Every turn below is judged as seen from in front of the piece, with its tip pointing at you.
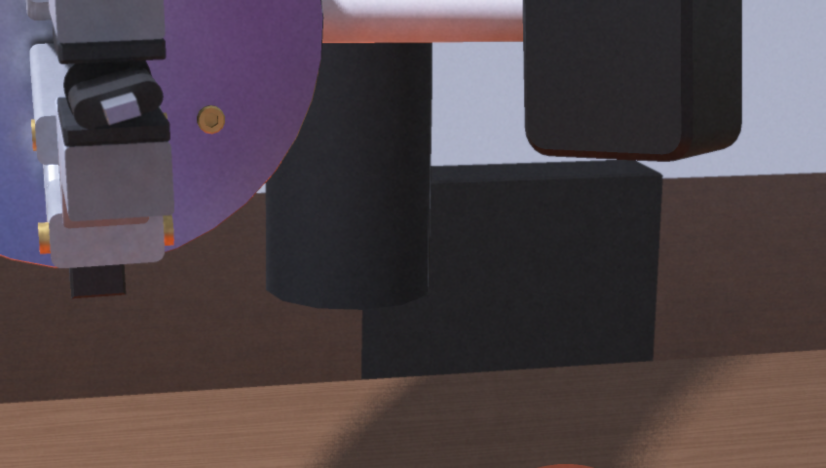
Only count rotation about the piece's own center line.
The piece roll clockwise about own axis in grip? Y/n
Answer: No
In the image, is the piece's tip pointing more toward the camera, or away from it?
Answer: Toward
